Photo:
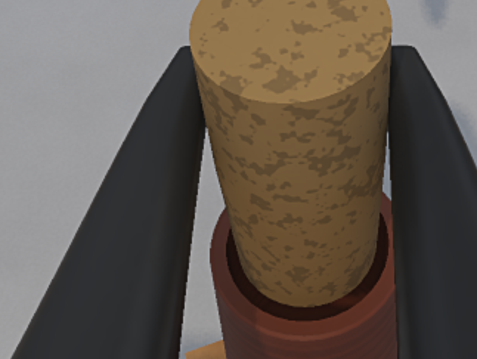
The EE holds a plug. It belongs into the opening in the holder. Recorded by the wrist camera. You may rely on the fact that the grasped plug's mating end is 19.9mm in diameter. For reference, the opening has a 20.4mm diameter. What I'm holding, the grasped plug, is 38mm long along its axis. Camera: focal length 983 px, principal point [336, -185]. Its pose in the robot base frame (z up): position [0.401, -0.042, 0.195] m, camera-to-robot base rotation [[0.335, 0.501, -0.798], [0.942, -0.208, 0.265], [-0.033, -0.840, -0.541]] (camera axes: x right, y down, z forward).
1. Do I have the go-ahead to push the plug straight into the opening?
Yes. It's lined up and straight, so slide it straight in.
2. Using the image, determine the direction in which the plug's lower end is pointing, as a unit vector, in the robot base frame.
[-0.01, 0.00, -1.00]
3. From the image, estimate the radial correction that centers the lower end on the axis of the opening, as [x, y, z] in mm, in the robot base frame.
[0.1, 0.0, 0.0]
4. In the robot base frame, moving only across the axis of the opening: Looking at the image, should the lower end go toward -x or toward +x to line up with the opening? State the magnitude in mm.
0 mm
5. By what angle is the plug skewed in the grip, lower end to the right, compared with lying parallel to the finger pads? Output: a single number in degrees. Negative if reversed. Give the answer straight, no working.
1.4
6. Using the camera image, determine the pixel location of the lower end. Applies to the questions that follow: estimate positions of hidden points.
[307, 240]
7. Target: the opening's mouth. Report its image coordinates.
[307, 242]
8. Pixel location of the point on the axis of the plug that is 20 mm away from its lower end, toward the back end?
[299, 134]
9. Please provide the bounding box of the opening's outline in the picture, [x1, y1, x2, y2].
[226, 173, 388, 321]
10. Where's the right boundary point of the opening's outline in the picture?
[388, 233]
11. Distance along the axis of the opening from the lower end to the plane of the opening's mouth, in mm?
0 mm
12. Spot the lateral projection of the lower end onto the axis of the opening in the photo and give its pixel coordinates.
[307, 241]
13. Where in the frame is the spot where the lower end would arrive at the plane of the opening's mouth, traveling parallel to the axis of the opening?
[307, 241]
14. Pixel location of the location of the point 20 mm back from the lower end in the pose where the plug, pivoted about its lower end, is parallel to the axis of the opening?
[298, 133]
